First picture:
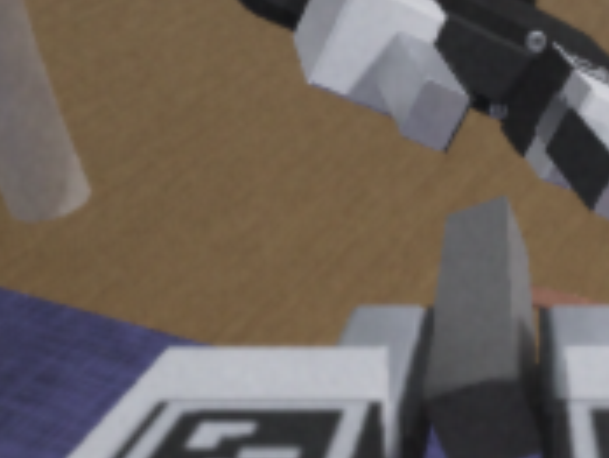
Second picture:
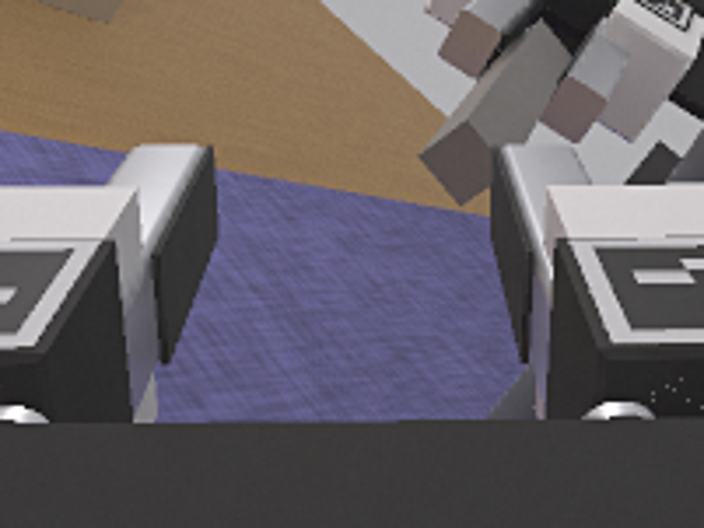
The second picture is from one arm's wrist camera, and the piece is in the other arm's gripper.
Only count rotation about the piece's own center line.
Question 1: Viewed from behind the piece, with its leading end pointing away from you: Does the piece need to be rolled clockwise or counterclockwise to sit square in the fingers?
Clockwise
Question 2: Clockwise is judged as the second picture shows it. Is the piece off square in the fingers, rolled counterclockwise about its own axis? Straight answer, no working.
No
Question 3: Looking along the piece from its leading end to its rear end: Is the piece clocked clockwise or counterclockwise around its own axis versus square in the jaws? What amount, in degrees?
19 degrees clockwise
